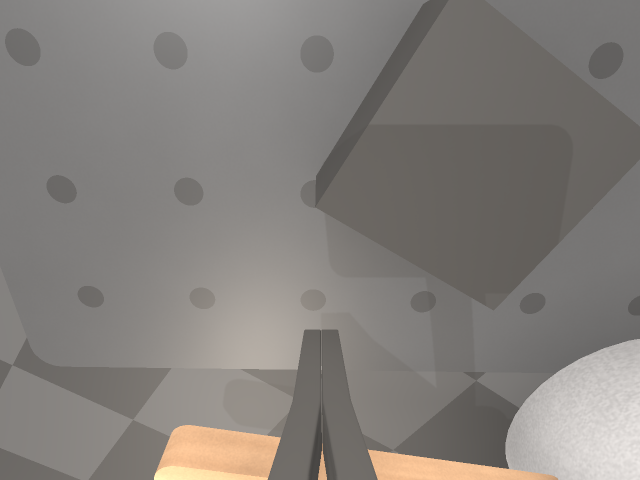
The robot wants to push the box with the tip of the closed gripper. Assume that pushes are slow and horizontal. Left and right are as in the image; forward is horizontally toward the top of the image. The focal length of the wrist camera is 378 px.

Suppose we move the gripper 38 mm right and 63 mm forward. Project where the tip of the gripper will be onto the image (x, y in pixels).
[461, 171]

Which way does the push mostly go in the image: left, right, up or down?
up

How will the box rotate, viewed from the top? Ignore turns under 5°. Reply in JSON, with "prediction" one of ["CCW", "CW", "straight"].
{"prediction": "straight"}

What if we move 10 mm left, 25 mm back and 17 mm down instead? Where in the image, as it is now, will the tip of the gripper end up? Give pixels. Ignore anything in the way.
[296, 373]

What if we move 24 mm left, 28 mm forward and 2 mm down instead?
[244, 279]
